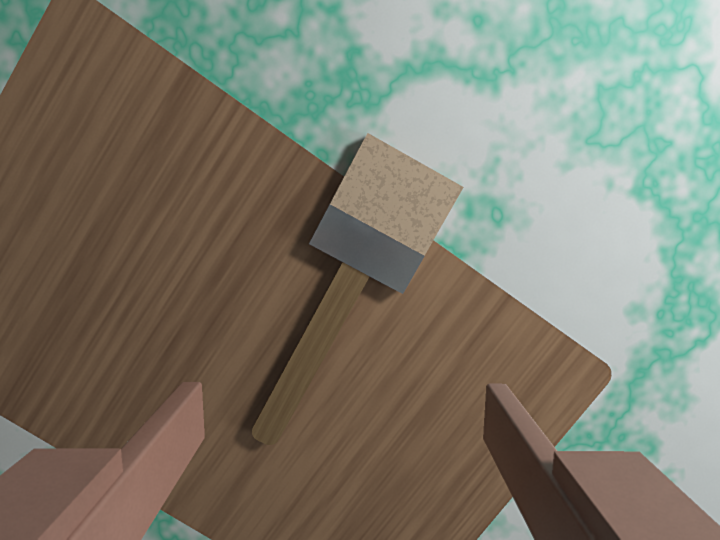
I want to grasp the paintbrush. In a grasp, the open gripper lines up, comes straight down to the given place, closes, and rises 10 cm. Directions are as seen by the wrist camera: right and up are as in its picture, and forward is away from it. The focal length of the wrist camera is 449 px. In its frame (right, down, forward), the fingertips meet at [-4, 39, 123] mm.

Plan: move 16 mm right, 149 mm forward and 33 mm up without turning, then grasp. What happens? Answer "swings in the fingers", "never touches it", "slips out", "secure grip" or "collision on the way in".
secure grip

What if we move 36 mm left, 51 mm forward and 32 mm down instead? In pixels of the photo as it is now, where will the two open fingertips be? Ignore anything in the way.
[155, 452] and [354, 453]

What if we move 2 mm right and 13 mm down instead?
[209, 460] and [490, 461]

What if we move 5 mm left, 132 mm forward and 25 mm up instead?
[276, 294] and [411, 295]

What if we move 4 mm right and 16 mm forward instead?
[232, 394] and [481, 396]

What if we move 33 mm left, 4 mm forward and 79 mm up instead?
[93, 125] and [365, 128]

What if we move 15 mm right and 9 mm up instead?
[259, 376] and [540, 378]
